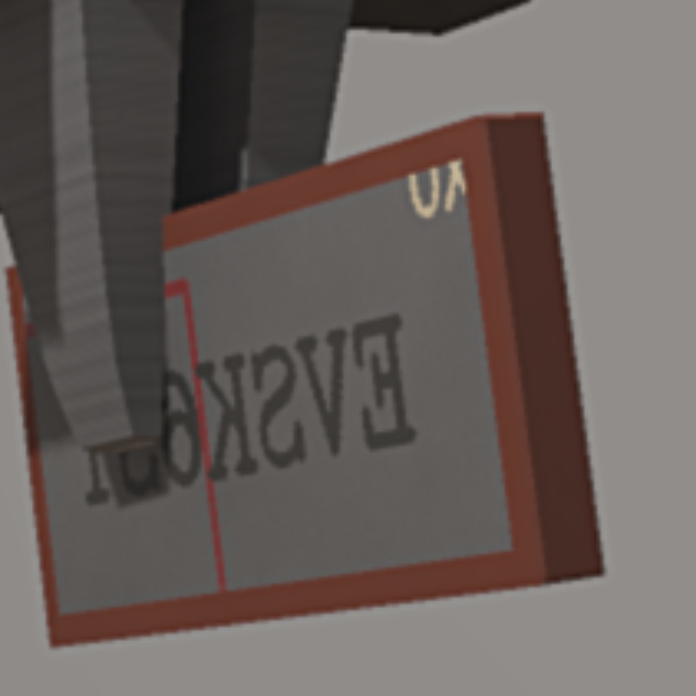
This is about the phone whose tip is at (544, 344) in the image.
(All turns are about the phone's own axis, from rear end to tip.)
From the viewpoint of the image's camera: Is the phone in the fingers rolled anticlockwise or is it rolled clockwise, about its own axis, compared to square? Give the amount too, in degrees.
5° anticlockwise
